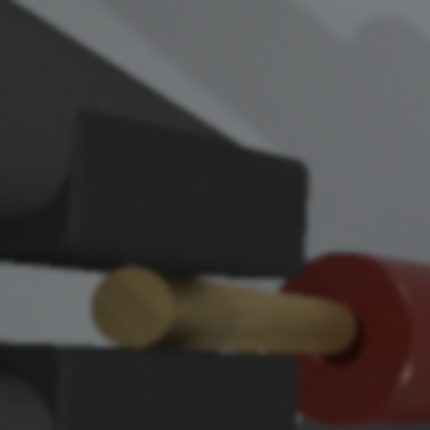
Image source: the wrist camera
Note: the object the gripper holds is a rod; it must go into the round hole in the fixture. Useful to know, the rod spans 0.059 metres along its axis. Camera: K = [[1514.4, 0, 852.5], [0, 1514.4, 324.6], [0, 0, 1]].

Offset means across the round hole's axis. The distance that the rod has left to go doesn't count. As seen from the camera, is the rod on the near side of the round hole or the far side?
near
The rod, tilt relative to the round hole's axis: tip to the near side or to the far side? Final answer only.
Far side
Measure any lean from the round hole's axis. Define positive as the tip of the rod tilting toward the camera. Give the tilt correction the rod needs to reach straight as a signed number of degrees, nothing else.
22
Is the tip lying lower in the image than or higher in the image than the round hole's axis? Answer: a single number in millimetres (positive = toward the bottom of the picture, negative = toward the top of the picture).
-1.1
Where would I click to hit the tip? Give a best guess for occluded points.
(329, 327)
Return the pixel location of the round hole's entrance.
(336, 338)
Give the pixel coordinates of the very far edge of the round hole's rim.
(313, 336)
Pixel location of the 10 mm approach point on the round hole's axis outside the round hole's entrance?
(278, 334)
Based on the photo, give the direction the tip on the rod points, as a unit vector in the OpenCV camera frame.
[-0.12, 0.02, 0.99]
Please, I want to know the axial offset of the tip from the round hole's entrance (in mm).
2.5
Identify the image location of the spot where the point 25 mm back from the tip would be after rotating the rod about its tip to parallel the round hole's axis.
(164, 315)
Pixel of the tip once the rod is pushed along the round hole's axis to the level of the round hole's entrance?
(342, 328)
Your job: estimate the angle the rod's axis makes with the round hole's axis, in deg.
22
